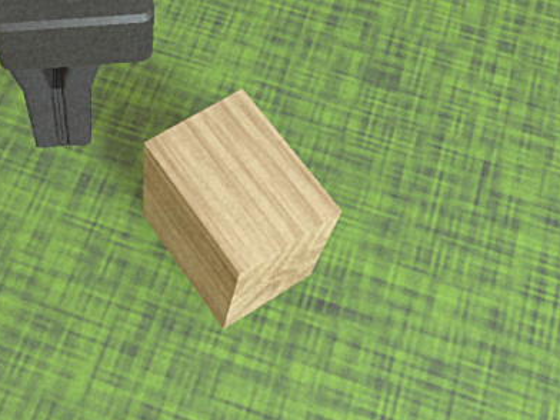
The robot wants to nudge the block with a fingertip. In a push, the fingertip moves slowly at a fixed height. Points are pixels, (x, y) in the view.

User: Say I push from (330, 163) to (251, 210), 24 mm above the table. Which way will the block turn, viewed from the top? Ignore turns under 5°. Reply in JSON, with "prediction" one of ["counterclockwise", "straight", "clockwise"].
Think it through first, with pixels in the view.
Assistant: In the view, it goes mostly left.
The center of mass is at (232, 213). Projected to the push's height, it's at (230, 222).
The push's line passes through the center of mass.
Pushing left, through the center of mass, slides it with almost no turn.
Answer: {"prediction": "straight"}
